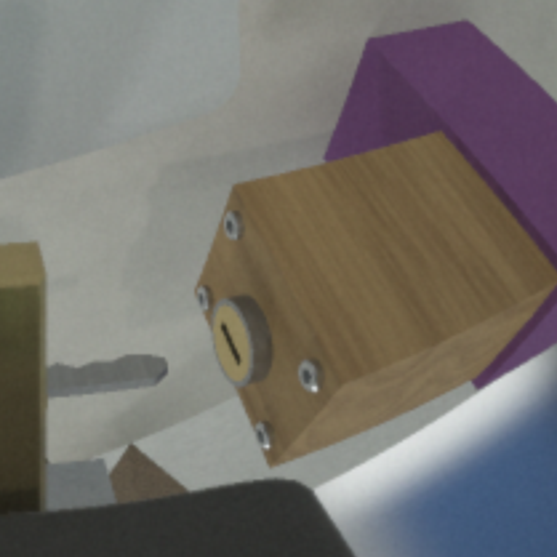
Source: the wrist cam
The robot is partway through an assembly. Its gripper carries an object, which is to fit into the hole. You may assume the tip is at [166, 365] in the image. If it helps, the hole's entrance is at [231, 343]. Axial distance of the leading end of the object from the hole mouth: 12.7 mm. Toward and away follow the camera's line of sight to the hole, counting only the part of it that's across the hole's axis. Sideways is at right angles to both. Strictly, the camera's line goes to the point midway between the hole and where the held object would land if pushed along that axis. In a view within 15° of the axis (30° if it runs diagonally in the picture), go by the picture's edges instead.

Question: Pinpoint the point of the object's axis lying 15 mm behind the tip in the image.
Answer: [83, 376]
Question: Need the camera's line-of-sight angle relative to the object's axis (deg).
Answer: 76°
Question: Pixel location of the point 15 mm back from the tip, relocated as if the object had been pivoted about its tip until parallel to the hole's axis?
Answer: [85, 382]
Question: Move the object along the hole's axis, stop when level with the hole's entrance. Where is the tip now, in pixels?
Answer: [229, 349]
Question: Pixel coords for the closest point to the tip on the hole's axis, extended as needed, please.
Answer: [167, 359]
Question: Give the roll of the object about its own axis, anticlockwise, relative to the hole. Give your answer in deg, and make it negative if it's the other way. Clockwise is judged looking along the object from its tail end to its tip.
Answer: 28
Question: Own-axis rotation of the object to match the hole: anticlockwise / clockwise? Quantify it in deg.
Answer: Clockwise, 28°
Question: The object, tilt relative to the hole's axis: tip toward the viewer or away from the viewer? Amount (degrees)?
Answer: Toward, 4°
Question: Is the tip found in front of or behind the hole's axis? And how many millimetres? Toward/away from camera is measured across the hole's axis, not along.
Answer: Behind, 1 mm
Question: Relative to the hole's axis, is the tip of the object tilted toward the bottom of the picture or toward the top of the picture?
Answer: Down
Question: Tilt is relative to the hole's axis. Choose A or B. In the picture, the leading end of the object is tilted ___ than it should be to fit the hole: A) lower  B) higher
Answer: A
